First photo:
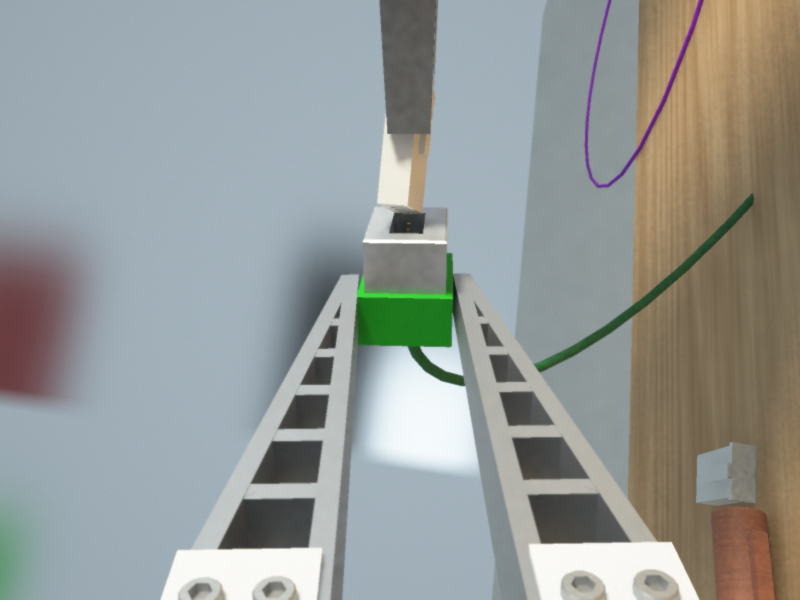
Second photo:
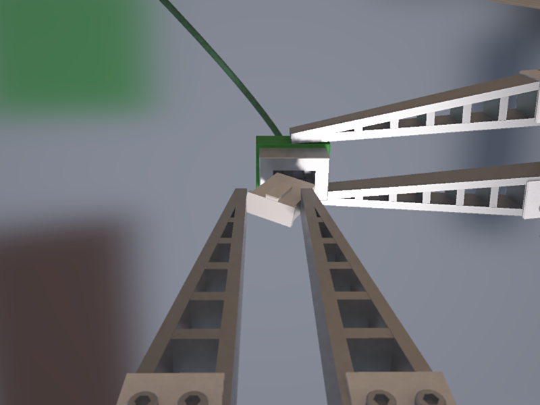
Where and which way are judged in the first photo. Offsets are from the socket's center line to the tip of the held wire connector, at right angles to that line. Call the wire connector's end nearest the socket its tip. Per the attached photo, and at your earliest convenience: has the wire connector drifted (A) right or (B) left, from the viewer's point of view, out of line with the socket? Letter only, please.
B

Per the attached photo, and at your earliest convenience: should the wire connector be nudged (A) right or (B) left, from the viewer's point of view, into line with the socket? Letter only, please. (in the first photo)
A

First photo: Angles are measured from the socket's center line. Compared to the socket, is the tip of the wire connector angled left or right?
Left.

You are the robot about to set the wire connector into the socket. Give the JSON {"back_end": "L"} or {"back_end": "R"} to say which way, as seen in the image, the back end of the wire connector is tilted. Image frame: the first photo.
{"back_end": "R"}

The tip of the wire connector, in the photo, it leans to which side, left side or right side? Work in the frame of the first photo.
left

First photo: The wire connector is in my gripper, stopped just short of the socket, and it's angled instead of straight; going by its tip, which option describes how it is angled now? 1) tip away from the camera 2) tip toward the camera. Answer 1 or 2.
2

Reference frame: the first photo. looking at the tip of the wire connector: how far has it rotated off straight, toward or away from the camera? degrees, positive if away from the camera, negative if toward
-21°

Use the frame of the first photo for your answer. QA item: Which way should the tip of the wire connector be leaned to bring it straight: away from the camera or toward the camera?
The tip should be leaned 21° away from the camera.
